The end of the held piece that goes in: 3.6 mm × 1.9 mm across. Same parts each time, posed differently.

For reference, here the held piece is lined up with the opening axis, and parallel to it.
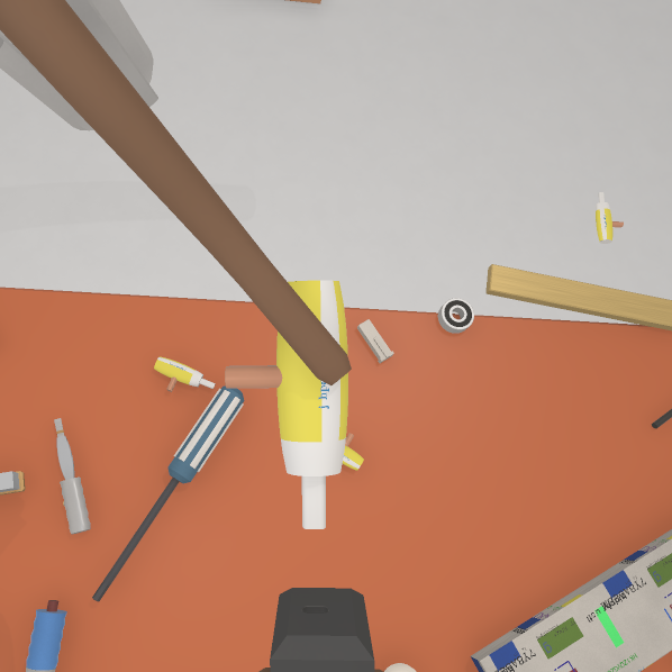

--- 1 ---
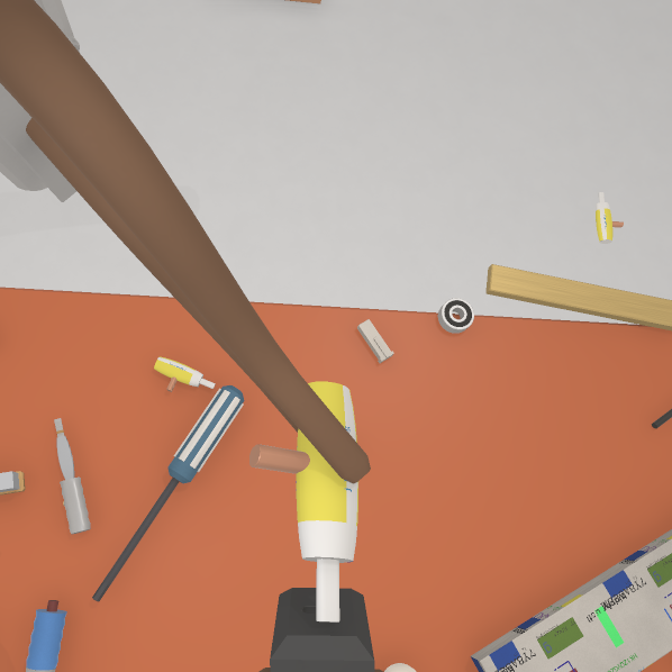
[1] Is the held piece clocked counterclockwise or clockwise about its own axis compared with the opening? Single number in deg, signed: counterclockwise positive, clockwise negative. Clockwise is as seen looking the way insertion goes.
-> 29

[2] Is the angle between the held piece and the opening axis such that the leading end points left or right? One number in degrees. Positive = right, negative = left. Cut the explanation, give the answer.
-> -1

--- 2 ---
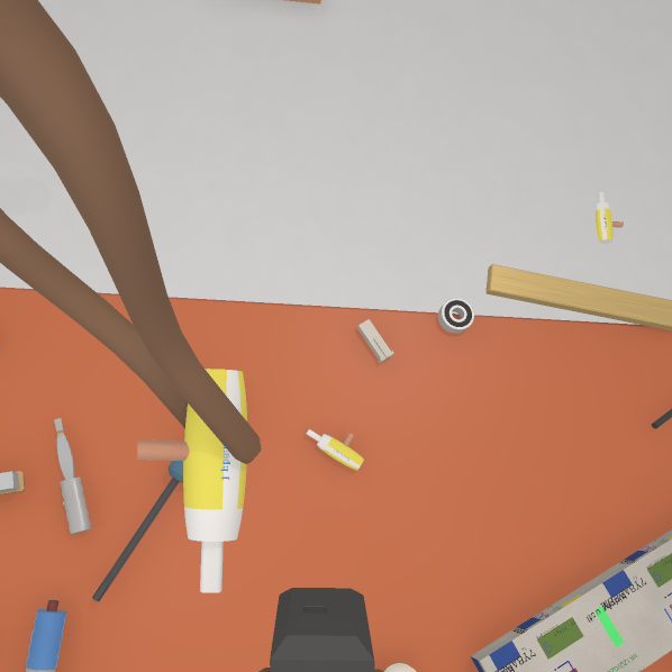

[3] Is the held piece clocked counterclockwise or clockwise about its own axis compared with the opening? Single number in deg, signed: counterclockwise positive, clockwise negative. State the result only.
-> 11

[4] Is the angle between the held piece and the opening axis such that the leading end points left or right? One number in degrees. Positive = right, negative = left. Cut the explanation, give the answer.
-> -3

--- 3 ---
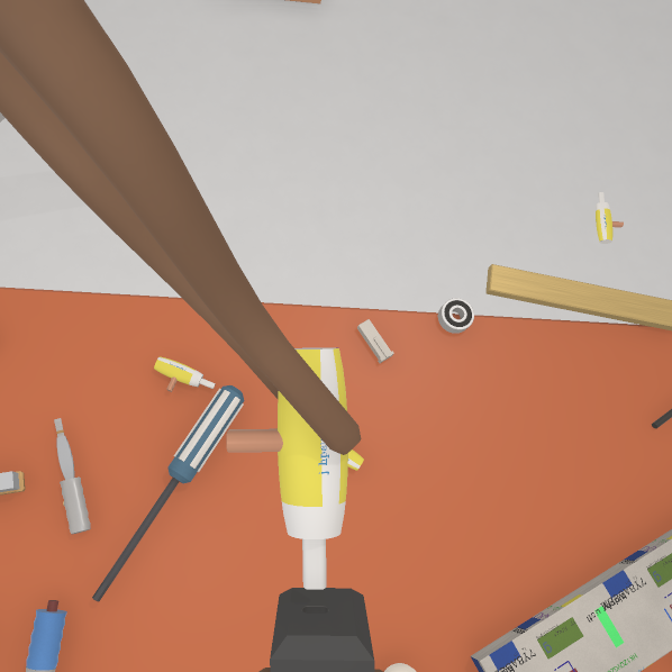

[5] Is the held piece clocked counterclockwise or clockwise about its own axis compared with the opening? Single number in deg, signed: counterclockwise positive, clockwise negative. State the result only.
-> 0

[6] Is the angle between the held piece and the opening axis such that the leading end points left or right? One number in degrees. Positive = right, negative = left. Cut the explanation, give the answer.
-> 0

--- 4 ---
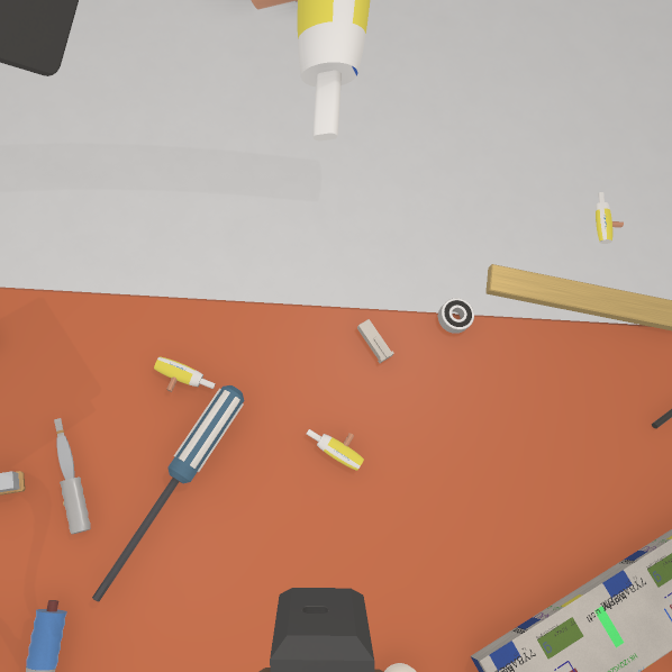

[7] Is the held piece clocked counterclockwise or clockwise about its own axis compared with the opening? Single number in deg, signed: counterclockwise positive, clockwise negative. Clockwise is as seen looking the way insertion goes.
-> -20

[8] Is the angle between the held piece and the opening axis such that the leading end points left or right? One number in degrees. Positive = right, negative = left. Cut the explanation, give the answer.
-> -4

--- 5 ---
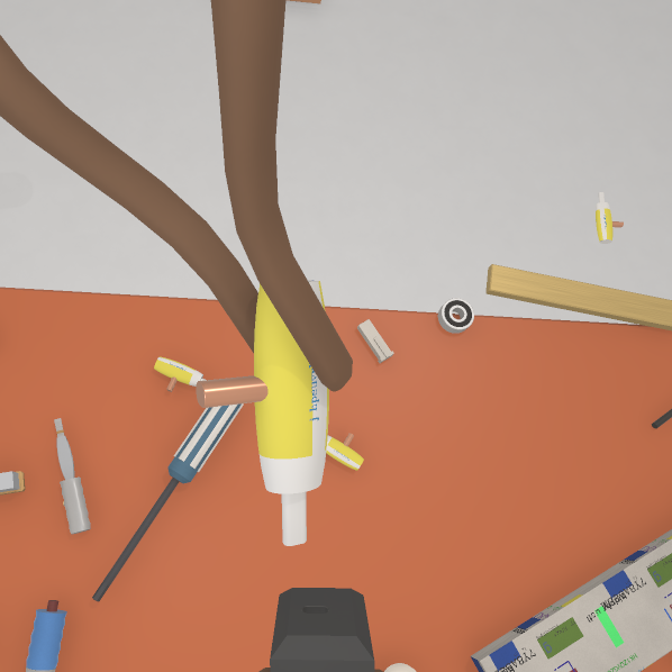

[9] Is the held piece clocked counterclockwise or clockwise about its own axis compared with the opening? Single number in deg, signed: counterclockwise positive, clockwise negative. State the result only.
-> 26

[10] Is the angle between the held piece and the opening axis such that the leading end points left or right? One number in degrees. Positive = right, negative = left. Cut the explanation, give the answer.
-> 0

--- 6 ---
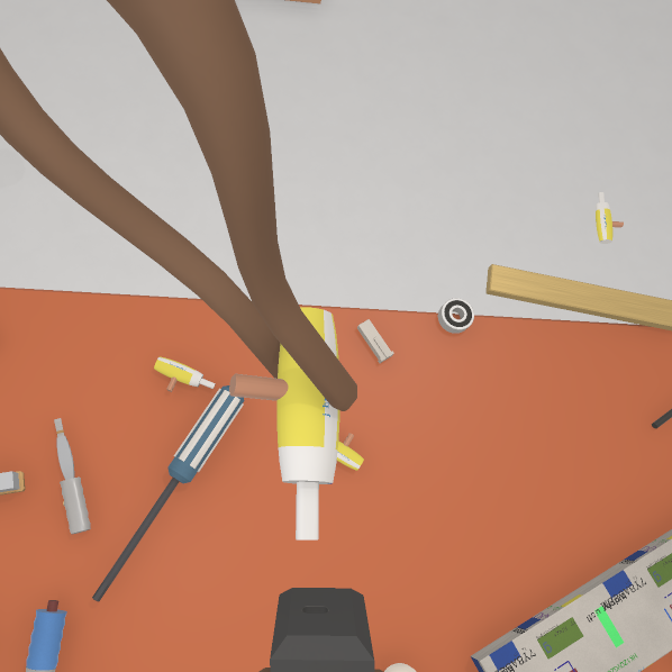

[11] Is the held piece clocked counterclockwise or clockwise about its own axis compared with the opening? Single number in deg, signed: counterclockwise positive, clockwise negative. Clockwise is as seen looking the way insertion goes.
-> 23

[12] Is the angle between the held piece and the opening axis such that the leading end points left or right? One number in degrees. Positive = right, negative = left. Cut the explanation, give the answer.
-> -1

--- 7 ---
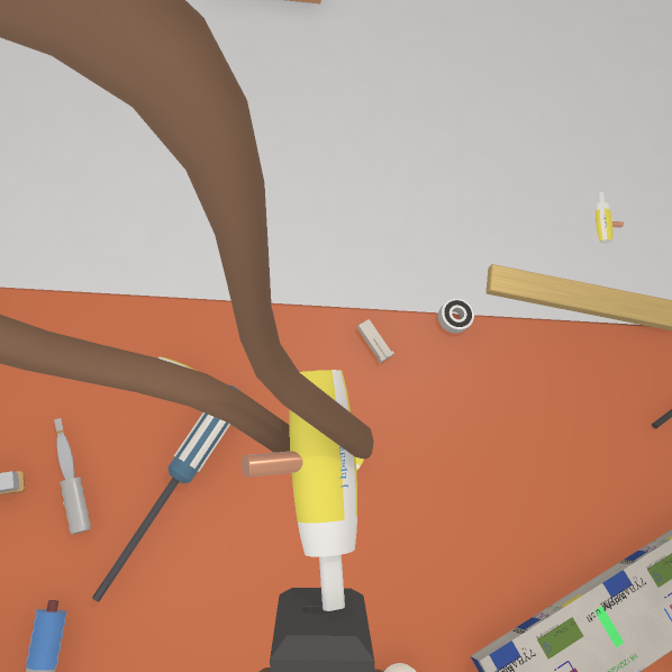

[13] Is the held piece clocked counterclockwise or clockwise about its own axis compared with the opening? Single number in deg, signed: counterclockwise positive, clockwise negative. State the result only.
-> 24

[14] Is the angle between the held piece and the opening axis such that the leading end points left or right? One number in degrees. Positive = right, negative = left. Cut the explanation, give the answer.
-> 3
